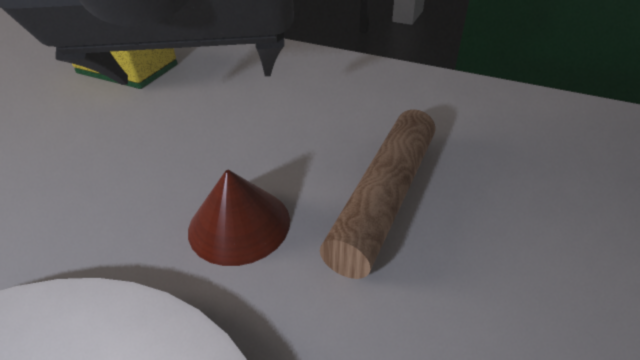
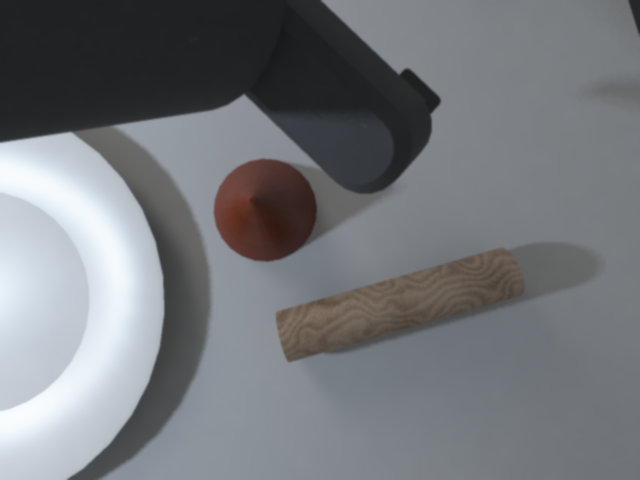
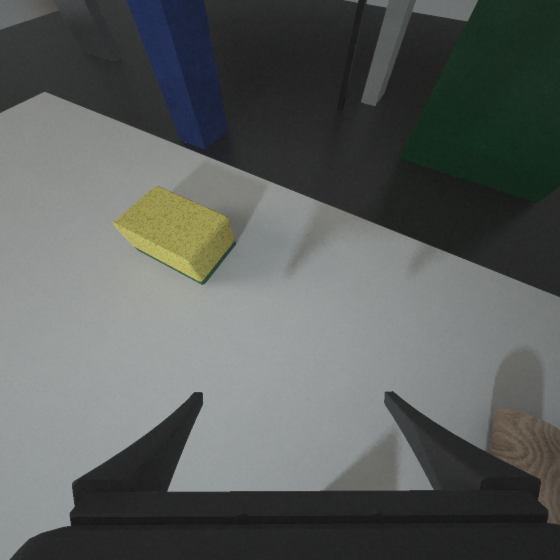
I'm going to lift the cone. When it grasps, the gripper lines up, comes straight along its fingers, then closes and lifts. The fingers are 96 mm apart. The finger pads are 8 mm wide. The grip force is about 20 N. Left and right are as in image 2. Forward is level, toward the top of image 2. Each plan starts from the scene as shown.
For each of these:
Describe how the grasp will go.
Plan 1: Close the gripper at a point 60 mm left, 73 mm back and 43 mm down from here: It slips out of the fingers as they lift.
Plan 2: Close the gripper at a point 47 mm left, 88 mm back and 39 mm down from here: It slips out of the fingers as they lift.
